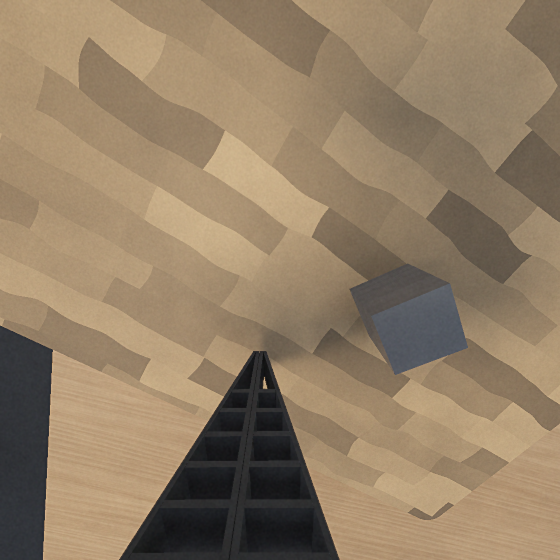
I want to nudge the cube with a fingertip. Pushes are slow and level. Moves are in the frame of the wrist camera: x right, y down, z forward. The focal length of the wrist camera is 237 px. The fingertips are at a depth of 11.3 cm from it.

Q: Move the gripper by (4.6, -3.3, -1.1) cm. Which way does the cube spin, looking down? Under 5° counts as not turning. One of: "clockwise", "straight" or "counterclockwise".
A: clockwise

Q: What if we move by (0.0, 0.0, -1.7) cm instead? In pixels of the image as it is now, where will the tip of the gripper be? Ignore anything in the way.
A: (256, 378)

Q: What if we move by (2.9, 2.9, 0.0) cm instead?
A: (320, 424)
